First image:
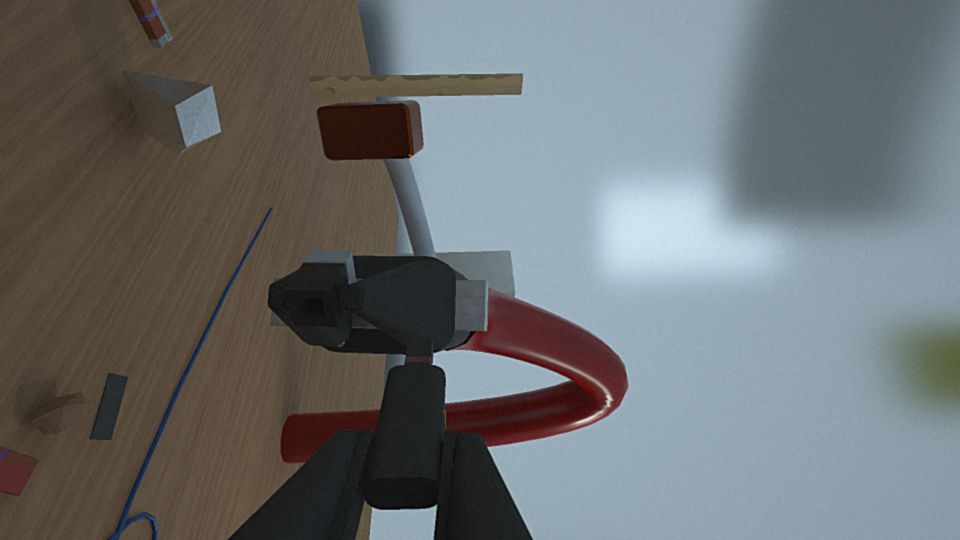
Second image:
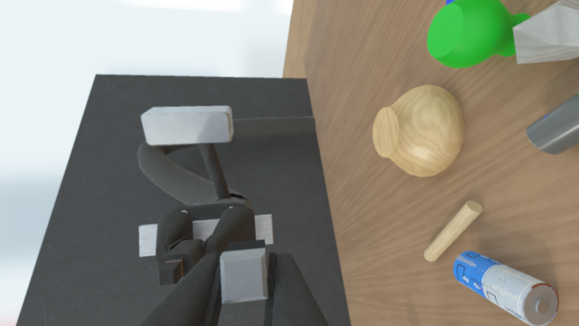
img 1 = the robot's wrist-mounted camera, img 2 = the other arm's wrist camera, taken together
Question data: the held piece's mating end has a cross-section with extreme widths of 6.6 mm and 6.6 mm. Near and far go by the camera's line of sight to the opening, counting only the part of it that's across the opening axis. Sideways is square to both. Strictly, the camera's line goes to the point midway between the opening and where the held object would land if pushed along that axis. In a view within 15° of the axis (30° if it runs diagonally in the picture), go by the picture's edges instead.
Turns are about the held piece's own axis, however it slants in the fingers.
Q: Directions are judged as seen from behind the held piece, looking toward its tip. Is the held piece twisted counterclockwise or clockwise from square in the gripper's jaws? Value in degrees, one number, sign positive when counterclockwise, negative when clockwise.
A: 0

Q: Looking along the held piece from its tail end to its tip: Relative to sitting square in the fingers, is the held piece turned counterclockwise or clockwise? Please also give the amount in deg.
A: 0°

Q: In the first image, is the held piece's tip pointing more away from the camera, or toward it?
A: away
